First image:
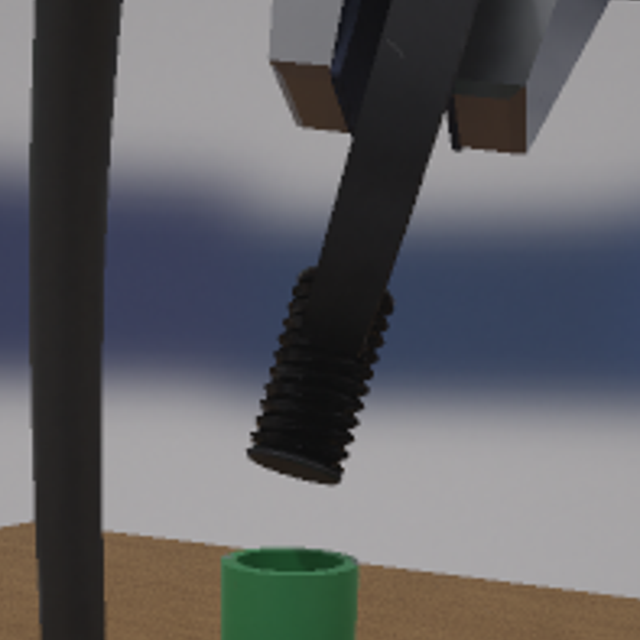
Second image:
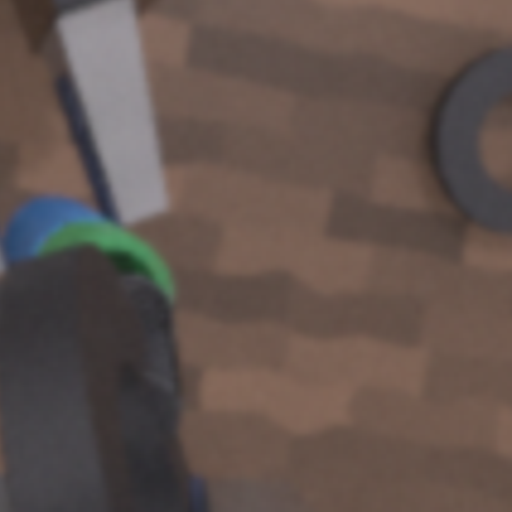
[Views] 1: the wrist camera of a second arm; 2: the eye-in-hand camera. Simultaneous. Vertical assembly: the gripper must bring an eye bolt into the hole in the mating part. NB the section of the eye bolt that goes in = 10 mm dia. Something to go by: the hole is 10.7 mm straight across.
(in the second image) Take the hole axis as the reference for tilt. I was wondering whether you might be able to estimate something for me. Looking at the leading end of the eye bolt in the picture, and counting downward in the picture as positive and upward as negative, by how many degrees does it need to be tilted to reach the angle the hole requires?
+18°
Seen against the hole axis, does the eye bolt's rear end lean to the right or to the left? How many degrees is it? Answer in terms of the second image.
Left, 10 degrees
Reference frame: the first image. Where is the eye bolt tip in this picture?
[292, 470]
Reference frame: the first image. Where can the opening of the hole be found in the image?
[290, 560]
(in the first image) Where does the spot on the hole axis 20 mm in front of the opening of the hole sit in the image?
[295, 347]
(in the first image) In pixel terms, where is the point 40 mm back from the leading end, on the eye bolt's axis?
[413, 61]
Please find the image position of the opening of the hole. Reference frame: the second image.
[108, 299]
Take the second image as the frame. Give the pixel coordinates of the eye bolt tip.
[124, 315]
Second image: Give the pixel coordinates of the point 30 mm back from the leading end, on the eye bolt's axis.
[125, 505]
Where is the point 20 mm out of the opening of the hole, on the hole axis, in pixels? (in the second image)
[147, 335]
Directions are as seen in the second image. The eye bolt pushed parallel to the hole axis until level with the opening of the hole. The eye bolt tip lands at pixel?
[109, 300]
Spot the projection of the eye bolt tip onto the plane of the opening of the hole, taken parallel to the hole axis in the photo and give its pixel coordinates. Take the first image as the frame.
[290, 560]
